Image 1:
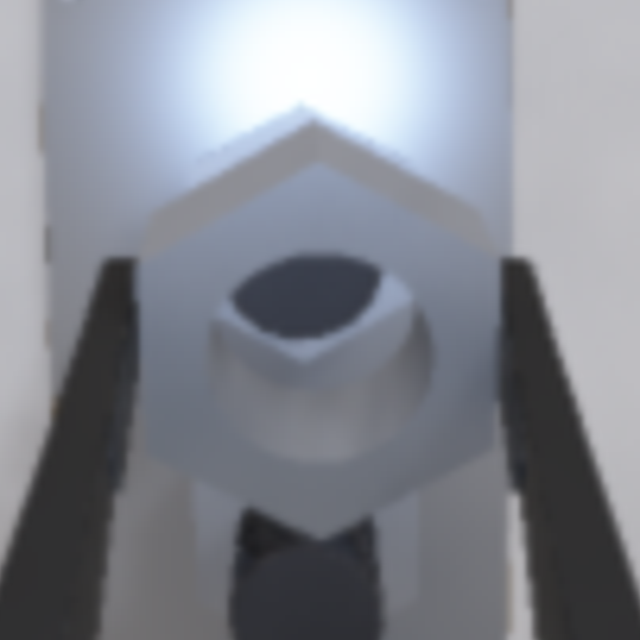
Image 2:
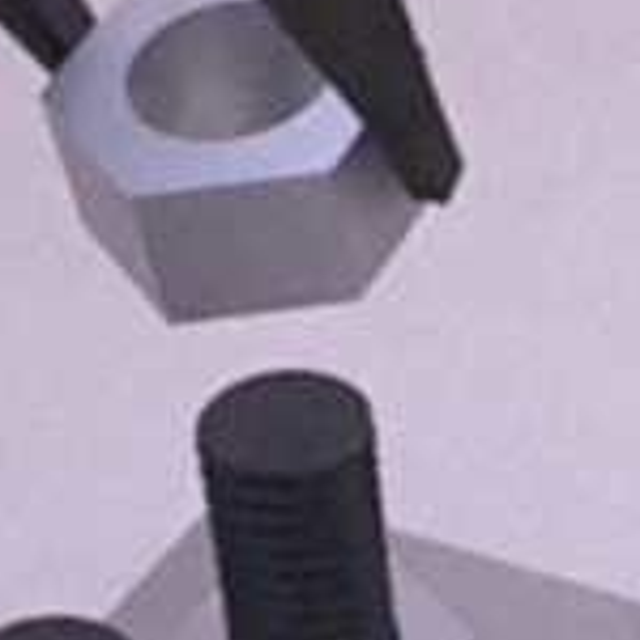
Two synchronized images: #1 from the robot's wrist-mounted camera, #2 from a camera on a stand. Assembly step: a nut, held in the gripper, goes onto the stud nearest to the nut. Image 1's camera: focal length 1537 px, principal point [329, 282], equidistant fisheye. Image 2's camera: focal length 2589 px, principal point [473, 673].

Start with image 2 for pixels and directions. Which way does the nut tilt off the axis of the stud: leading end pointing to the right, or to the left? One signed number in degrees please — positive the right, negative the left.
5.6
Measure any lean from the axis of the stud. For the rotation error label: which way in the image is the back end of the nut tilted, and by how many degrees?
Left, 5.6°
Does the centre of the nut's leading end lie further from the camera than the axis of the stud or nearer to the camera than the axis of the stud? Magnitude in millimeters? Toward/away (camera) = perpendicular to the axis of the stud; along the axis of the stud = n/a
Nearer, 1.4 mm
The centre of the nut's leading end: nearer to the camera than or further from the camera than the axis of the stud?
Nearer
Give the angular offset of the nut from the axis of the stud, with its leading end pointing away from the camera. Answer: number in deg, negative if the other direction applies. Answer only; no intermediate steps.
10.0
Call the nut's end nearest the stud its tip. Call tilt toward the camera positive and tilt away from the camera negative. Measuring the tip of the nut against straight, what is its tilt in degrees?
-10.0°
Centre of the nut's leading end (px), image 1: [314, 297]
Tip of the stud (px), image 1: [301, 261]
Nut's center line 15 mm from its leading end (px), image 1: [318, 342]
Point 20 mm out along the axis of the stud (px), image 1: [300, 280]
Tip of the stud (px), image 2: [283, 418]
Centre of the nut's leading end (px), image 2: [264, 201]
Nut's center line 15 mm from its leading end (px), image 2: [239, 105]
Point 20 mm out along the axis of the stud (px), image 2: [266, 288]
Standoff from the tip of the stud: 33.2 mm
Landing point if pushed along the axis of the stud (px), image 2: [293, 423]
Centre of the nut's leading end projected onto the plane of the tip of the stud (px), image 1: [313, 264]
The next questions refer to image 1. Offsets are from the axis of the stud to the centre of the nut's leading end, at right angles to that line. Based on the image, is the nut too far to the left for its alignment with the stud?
No
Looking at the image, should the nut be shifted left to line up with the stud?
Yes
